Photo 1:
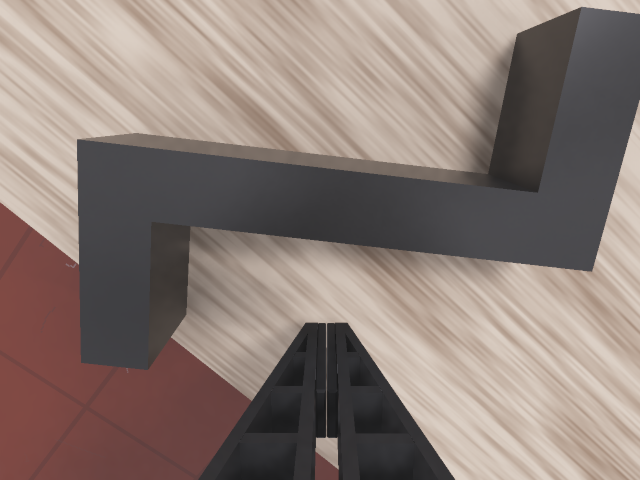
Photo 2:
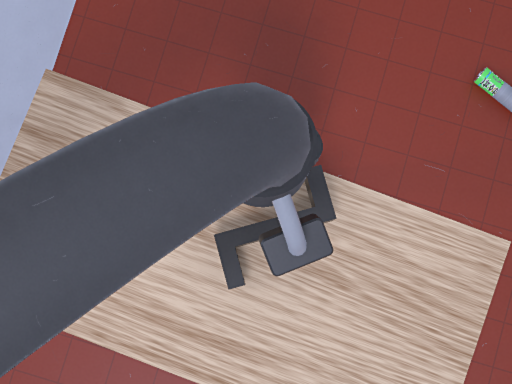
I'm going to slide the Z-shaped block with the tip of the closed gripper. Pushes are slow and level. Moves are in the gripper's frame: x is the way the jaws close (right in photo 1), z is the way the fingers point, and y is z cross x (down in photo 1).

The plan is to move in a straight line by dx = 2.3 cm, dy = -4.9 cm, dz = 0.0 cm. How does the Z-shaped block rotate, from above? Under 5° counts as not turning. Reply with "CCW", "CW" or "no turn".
CCW

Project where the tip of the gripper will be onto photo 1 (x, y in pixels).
[414, 171]

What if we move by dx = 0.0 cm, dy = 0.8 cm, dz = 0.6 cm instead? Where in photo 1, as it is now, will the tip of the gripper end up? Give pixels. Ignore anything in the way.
[326, 355]

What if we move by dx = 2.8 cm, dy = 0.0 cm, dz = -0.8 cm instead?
[430, 355]

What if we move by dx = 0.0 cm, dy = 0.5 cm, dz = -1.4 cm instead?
[326, 382]

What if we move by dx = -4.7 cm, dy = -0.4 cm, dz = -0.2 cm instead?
[162, 331]
